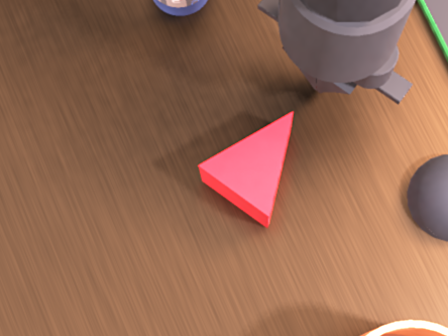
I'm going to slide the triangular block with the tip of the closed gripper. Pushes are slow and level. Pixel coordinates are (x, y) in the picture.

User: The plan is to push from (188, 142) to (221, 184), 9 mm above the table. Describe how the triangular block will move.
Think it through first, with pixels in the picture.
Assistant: In the picture, it goes mostly down.
The center of mass is at (253, 172).
The push's line passes left of the center of mass.
Pushing down, left of the center of mass, turns it counterclockwise.
Answer: It slides, and turns counterclockwise by about 30° (seen from above).
